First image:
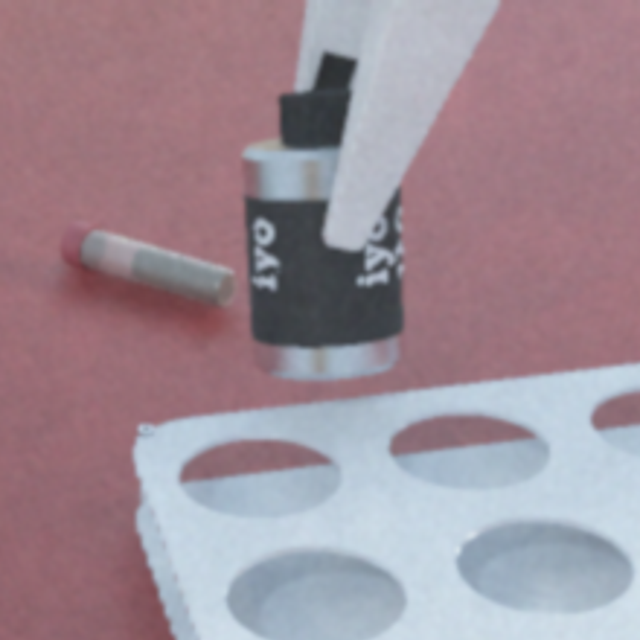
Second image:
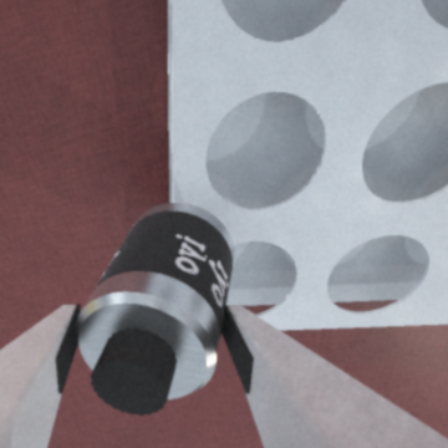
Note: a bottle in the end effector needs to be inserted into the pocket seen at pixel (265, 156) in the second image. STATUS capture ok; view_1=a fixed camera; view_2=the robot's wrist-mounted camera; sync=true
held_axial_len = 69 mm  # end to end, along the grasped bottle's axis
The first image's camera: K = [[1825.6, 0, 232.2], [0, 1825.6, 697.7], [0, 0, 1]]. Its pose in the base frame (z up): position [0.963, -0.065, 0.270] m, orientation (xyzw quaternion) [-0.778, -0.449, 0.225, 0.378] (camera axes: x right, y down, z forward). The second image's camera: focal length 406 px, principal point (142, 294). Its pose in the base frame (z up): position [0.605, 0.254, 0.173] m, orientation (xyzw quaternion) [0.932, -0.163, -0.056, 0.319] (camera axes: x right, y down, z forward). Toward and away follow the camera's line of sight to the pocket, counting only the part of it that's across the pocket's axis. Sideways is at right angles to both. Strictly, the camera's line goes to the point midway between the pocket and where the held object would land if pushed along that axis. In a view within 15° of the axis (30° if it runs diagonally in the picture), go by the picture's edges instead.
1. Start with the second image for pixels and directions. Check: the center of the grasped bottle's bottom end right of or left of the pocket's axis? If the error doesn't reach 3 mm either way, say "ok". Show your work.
Leading end at (180, 249), pocket at (265, 156)
Gap along the axis ≈ 12.5 mm
Pushed straight in, it lands at (178, 233)
Its miss has a component of 107.0 px left
Scale that way ≈ 2.7 px/mm
Offset = 107.0 / 2.7 = 39.6 mm
Answer: Left

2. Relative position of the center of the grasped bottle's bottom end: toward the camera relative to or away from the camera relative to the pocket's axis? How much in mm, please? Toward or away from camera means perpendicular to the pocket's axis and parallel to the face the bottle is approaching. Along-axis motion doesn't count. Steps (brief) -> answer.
The second image: leading end at (180, 249), pocket at (265, 156)
The first image: leading end at (328, 363), pocket at (469, 447)
Let g be the gap along the axis, d the offset away from the second image's camera, and s the offset to the right in the second image
s ≈ -39.6 mm
In the second image it looks 9.1 mm out along the axis: 0.42 g + 0.87 d + 0.27 s = 9.1
In the first image it looks 19.9 mm out along the axis: 0.87 g - 0.33 d - 0.37 s = 19.9
Solving: g = 12.4 mm, d = 16.8 mm
Answer: Away, 16.8 mm

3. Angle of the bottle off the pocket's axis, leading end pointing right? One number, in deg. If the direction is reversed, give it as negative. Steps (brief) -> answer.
Leading end at (180, 249)
50 mm back along its center line: (147, 338)
If it were straight, that would be at (193, 342)
The difference has a component of 41.3 px left
At about 3.41 px/mm, that's 41.3 / 3.41 = 12.1 mm
Its rear end leans asin(12.1 / 50) = 14° that way, so its leading end points right
Answer: 14
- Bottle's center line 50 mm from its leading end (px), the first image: (321, 171)
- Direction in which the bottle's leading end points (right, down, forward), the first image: [0.06, 0.92, 0.39]
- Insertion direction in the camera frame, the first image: [0.01, 0.79, 0.61]
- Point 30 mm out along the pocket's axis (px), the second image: (288, 190)
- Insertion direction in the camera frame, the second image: [0.00, -0.61, 0.79]
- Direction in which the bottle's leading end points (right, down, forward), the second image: [0.26, -0.59, 0.76]
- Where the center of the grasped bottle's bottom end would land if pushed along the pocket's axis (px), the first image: (327, 405)
